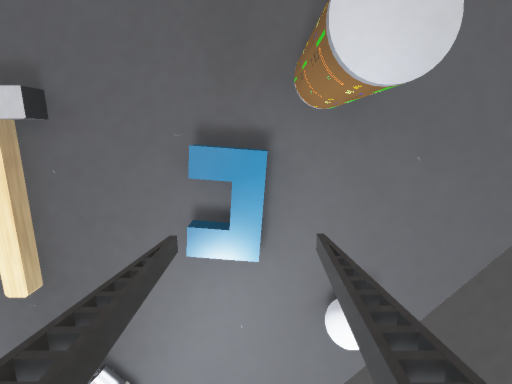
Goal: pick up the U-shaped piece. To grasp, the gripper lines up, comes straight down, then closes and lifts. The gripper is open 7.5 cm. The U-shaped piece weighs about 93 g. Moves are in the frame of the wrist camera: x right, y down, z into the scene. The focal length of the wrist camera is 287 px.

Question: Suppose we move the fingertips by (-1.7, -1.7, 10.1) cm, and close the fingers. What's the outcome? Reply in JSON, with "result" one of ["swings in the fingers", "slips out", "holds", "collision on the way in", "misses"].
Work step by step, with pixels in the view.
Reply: Open fingertips: (189, 203) and (272, 202)
Their height above the table: 1.4 cm
Way in: clear.
The fingers overlap it by 0.7 cm from their tips.
Width at the pads: 2.8 cm
Once gripped, the pads press on it head-on.
Weight: about 93 g
Center of mass: (231, 203), 1.6 cm horizontally from the middle of where it's gripped
The pads can hold that.
Answer: {"result": "holds"}
